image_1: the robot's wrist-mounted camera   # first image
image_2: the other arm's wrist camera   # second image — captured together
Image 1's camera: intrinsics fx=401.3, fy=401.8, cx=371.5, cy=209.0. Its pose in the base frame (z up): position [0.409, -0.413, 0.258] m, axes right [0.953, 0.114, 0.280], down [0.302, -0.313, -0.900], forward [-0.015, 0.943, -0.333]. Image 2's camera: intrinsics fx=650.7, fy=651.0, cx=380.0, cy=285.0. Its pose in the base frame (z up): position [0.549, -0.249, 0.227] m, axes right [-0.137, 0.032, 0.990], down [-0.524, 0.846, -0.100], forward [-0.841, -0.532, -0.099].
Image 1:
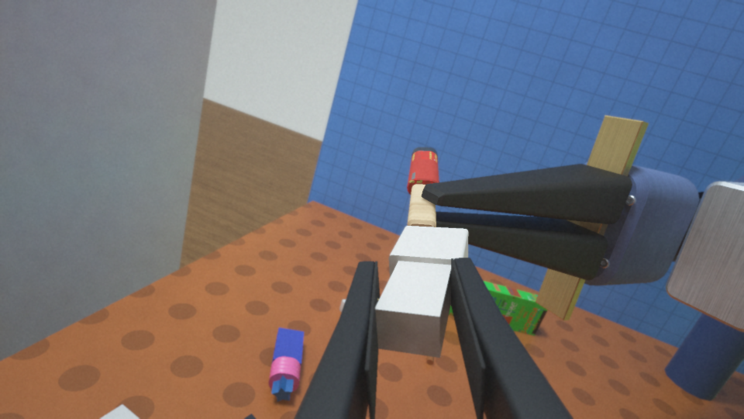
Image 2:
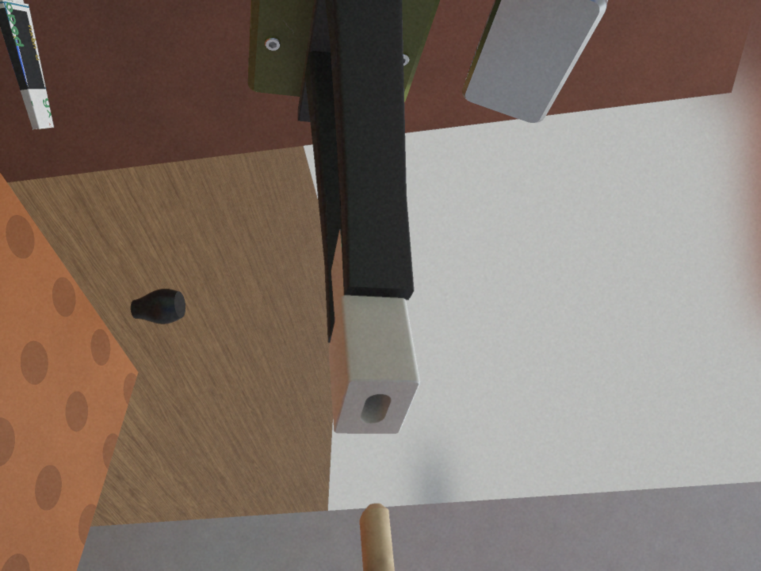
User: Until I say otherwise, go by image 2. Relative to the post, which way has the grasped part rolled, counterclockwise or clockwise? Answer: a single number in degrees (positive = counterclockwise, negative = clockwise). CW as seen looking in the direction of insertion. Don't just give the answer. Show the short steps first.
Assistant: Across its leading end, its midline runs from (340, 408) to (409, 409)
Matched to the post, that would run from (340, 410) to (410, 407)
So it's rolled about 5° counterclockwise
Answer: 5
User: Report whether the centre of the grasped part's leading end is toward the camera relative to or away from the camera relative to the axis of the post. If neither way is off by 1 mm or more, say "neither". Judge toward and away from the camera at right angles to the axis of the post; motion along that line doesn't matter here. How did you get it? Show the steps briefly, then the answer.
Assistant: Image 2: leading end at (375, 409), post at (373, 508)
Image 1: leading end at (436, 247), post at (421, 227)
Let g be the gap along the axis, d the offset away from image 2's camera, and s the offset to the right in image 2
s ≈ 2.2 mm
In image 2 it looks 18.3 mm out along the axis: 0.97 g - 0.24 d = 18.3
In image 1 it looks 4.8 mm across the axis (right is positive): -0.99 d + 0.17 s = 4.8
Solving: g = 17.8 mm, d = -4.5 mm
Answer: toward
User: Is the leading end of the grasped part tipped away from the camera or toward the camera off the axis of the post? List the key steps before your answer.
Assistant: Leading end at (375, 409)
20 mm back along its center line: (366, 328)
If it were straight, that would be at (366, 320)
The difference has a component of 7.3 px away from the camera
At about 2.3 px/mm, that's 7.3 / 2.3 = 3.2 mm
Its tail end leans asin(3.2 / 20) = 9° that way, so its leading end points toward the camera
Answer: toward
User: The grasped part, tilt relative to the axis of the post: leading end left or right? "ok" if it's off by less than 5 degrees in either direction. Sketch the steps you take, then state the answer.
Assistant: Leading end at (375, 409)
20 mm back along its center line: (366, 328)
If it were straight, that would be at (366, 320)
The difference has a component of 1.5 px left
At about 4.69 px/mm, that's 1.5 / 4.69 = 0.3 mm
Its tail end leans asin(0.3 / 20) = 1° that way, so its leading end points right
Answer: ok
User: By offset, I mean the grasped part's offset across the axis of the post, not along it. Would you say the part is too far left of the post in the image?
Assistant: No
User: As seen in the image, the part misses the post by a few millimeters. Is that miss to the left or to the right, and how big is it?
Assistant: To the right, 2.2 mm
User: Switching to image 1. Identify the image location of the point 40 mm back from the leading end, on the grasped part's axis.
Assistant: (410, 324)
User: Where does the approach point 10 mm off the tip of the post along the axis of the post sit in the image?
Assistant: (421, 239)
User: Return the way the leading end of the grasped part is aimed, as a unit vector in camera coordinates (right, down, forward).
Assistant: [0.29, -0.35, 0.89]
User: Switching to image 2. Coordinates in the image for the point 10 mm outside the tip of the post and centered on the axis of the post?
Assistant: (368, 456)
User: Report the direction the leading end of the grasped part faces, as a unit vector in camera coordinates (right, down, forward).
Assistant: [0.11, 0.74, -0.66]
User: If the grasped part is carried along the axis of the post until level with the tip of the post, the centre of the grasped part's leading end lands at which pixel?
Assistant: (384, 501)
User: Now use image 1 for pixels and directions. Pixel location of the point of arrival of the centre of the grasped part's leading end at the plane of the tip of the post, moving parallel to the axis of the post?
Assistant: (435, 224)
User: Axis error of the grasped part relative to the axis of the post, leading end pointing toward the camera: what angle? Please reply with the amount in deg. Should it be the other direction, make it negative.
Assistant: -1
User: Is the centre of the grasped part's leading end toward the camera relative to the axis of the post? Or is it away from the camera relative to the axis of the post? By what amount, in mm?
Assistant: toward, 1.2 mm
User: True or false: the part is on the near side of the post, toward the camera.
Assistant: True
